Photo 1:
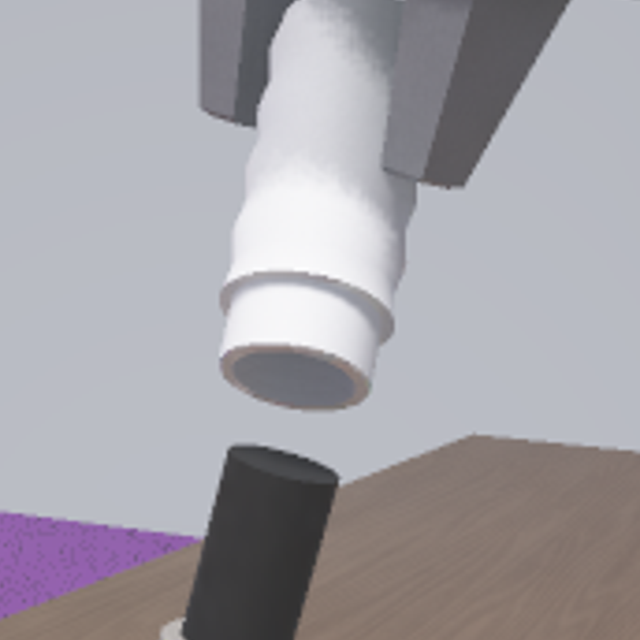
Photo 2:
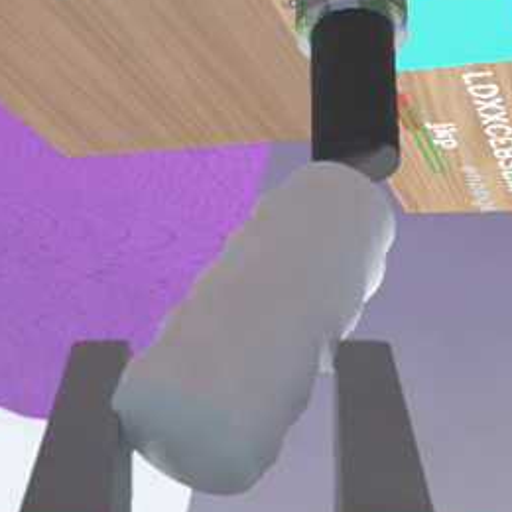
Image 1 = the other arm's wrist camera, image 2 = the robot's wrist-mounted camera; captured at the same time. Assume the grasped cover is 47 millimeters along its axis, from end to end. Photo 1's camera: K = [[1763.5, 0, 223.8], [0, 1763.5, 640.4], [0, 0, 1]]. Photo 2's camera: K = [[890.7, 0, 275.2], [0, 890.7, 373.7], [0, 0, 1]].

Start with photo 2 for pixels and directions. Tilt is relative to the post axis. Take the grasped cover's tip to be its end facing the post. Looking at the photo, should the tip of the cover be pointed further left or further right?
It should be pointed further left.
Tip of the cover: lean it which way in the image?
Left
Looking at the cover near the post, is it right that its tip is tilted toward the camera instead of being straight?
No
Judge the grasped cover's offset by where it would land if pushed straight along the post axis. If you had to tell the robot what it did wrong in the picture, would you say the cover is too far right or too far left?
I'd say it's too far left.
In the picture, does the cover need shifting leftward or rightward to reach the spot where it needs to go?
It needs shifting rightward.
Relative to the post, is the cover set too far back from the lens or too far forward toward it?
Too far forward toward the lens, 1.5 mm.
